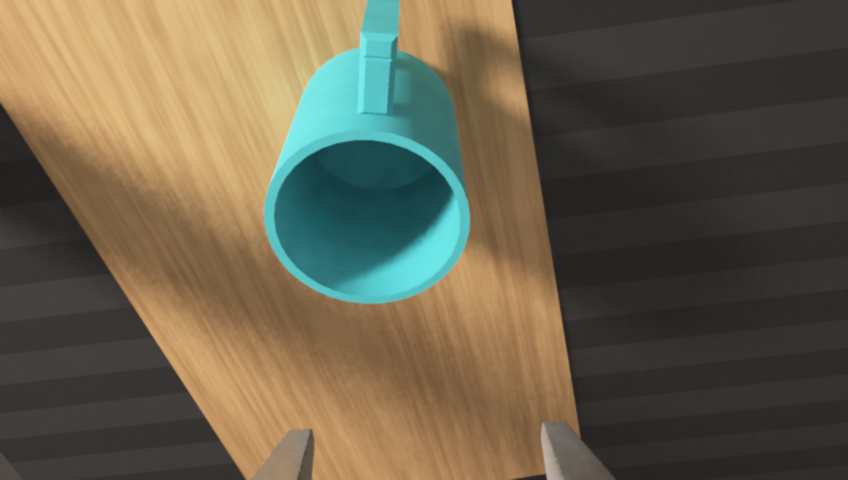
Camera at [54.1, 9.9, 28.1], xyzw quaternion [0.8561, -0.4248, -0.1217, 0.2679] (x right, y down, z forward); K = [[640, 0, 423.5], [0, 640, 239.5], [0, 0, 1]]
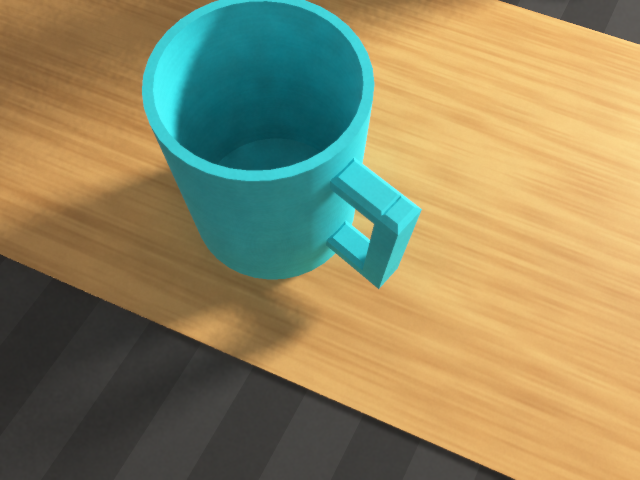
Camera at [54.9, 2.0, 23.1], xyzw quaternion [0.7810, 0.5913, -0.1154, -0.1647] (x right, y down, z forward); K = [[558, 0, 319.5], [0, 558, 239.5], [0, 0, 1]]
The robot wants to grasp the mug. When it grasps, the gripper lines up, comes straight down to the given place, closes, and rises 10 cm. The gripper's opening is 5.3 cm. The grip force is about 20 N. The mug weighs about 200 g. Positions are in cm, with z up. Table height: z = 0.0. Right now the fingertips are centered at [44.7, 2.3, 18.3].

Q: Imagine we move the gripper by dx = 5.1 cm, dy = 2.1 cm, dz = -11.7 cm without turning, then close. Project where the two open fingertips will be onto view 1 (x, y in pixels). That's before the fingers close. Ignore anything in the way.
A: [383, 47] and [540, 42]

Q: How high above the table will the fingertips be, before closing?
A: 6.6 cm

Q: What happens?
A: A finger hits the mug on the way in.
